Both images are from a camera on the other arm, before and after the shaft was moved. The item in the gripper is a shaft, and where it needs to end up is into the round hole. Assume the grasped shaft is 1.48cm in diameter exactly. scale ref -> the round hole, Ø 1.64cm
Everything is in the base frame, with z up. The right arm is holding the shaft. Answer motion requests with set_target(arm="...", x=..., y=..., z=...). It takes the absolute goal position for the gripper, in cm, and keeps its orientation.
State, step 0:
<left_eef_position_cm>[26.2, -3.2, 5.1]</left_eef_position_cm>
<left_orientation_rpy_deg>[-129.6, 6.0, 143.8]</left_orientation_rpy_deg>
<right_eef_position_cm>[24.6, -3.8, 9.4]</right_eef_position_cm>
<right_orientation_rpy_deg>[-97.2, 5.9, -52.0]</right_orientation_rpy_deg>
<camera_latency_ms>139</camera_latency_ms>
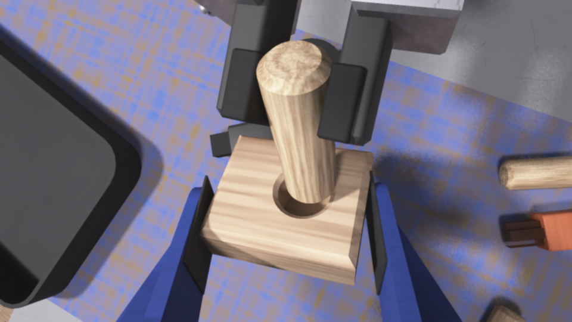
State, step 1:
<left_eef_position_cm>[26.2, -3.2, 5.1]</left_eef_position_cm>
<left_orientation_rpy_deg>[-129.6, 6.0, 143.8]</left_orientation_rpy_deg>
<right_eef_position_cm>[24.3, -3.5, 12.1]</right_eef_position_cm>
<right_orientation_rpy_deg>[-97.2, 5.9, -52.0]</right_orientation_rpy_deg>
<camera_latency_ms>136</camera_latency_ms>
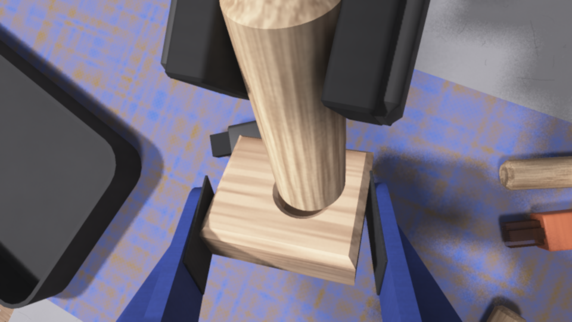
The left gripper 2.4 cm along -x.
set_target(arm="left", x=23.8, y=-3.2, z=5.1)
